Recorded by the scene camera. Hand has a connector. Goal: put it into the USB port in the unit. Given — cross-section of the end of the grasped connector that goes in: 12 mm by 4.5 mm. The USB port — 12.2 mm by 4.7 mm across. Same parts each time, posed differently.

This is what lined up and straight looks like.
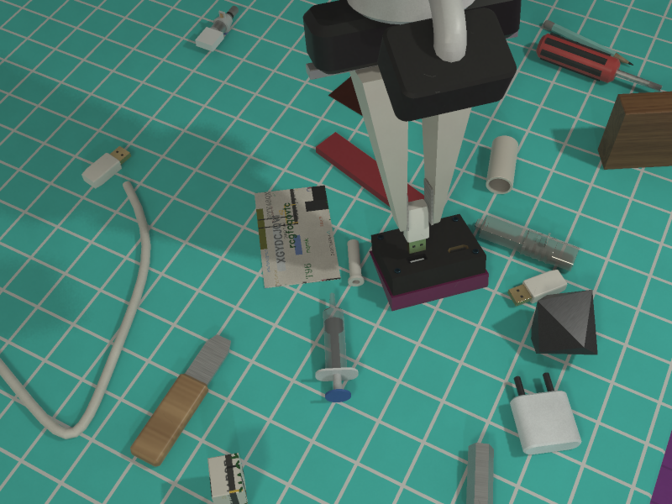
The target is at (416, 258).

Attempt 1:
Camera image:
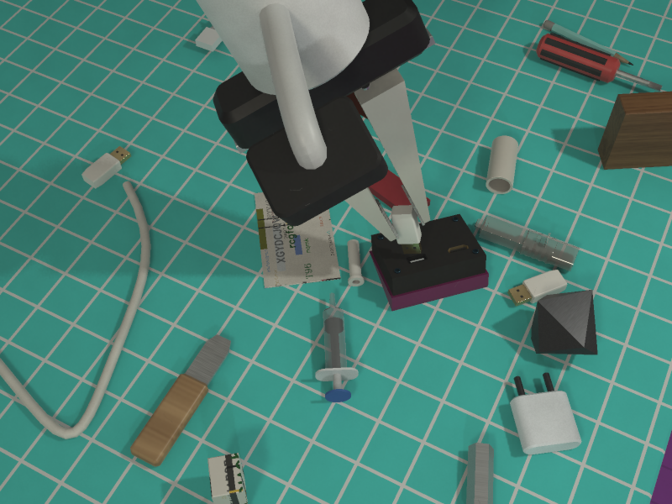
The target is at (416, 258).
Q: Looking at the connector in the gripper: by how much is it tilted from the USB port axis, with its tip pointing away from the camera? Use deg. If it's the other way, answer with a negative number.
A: 4
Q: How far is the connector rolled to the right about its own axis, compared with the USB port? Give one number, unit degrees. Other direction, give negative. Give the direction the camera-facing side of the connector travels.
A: -28
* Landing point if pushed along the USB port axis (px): (413, 259)

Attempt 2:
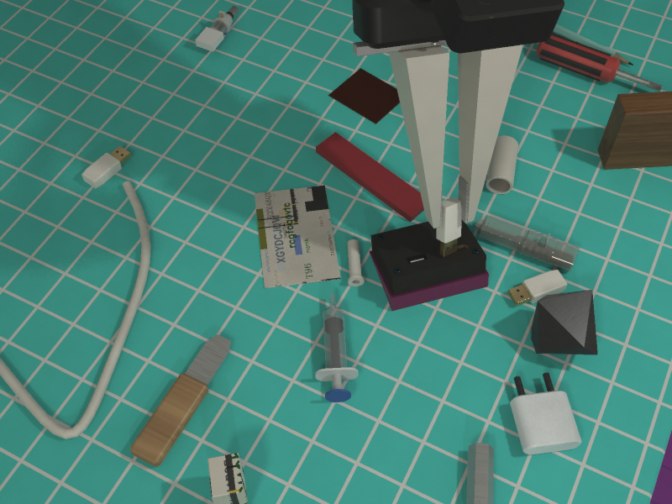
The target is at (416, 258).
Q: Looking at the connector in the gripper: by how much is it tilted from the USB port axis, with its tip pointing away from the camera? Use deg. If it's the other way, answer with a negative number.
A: -11
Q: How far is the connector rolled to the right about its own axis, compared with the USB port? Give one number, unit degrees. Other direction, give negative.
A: 21
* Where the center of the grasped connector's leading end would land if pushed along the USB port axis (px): (448, 254)

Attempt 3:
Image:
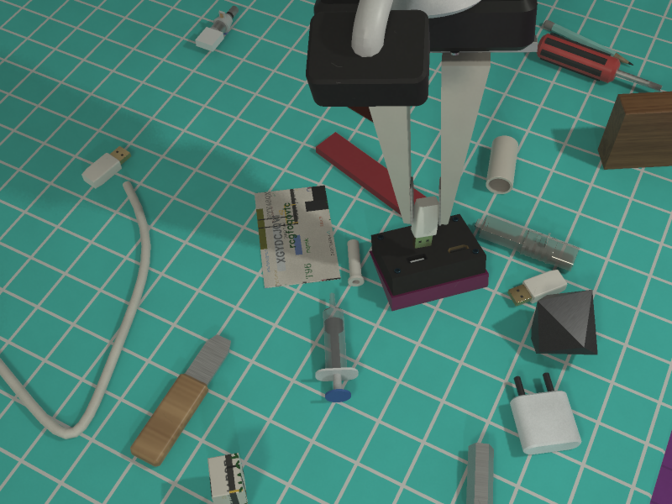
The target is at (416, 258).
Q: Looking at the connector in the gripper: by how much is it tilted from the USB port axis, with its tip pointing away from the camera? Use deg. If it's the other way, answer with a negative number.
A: 3
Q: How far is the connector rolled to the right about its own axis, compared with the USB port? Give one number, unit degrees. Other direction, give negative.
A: -1
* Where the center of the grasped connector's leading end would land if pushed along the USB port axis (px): (422, 257)

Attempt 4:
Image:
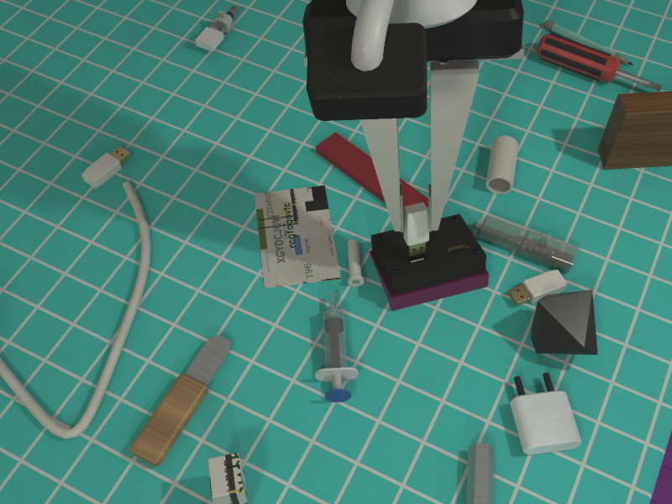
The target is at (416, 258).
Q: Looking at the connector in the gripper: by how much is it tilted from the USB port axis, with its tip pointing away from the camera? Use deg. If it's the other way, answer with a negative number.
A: 0
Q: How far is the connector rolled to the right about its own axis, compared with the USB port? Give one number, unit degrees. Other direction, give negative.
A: 0
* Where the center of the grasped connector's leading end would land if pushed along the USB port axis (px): (416, 258)

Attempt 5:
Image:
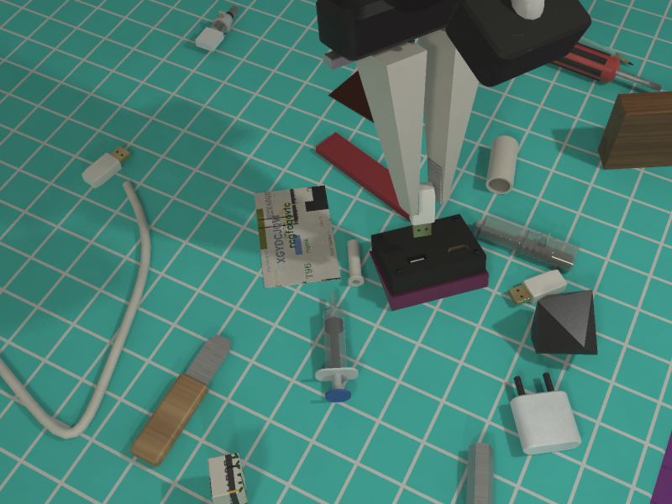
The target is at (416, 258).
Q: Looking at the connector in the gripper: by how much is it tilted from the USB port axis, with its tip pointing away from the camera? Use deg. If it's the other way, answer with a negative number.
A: -2
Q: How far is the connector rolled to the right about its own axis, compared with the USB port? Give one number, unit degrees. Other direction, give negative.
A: -5
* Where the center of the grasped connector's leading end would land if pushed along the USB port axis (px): (422, 256)

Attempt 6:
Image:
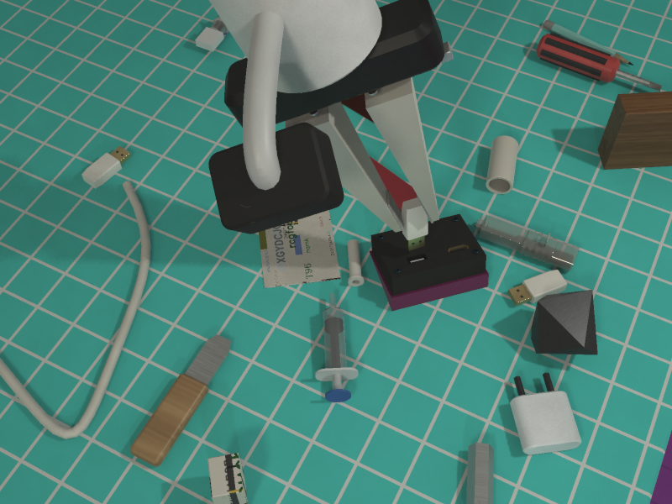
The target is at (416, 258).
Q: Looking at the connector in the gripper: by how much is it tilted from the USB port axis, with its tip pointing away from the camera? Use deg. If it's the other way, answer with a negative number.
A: 3
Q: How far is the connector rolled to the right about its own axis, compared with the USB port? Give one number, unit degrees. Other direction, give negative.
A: 4
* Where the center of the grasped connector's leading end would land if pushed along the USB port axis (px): (415, 257)

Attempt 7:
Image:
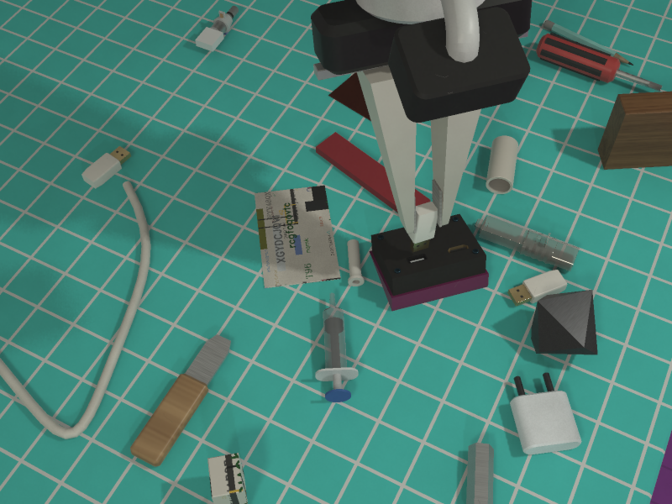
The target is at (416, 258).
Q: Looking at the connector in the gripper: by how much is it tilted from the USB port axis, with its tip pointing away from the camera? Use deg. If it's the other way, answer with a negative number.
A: 9
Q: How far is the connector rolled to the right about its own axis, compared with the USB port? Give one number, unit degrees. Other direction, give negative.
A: 7
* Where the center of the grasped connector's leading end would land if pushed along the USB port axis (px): (419, 259)
